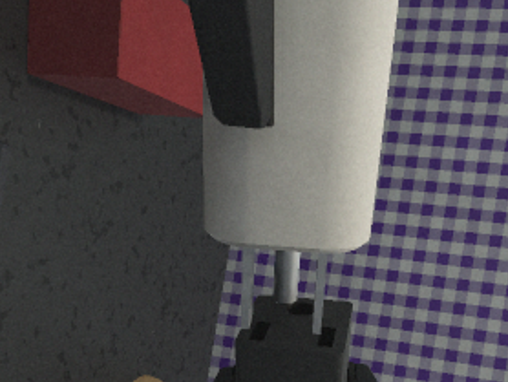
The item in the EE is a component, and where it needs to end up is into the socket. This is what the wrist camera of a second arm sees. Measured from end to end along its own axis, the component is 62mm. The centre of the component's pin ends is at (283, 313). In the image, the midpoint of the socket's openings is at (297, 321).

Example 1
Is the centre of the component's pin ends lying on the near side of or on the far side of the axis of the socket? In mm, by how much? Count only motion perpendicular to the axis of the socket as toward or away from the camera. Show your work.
Tip at (283, 313), socket at (297, 321)
Gap along the axis ≈ 2.8 mm
Pushed straight in, it lands at (283, 326)
Its miss has a component of 5.0 px to the near side
Scale that way ≈ 2.35 px/mm
Offset = 5.0 / 2.35 = 2.1 mm
Final answer: near side, 2.1 mm
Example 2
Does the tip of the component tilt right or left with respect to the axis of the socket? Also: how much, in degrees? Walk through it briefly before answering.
Tip at (283, 313)
50 mm back along its center line: (300, 16)
If it were straight, that would be at (285, 15)
The difference has a component of 15.0 px right
At about 6.6 px/mm, that's 15.0 / 6.6 = 2.3 mm
Its tail end leans asin(2.3 / 50) = 3° that way, so its tip points left
Final answer: left, 3°
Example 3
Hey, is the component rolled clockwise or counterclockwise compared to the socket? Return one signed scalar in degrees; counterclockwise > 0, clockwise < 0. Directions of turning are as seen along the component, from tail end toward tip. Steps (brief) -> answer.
Across its tip, its midline runs from (245, 310) to (320, 316)
Matched to the socket, that would run from (246, 309) to (320, 318)
So it's rolled about 7° counterclockwise
Final answer: 7
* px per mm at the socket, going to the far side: 2.3
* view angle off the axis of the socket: 63°
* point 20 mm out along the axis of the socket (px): (299, 222)
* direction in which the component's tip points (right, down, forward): [-0.07, 0.88, 0.48]
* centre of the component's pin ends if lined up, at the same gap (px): (297, 308)
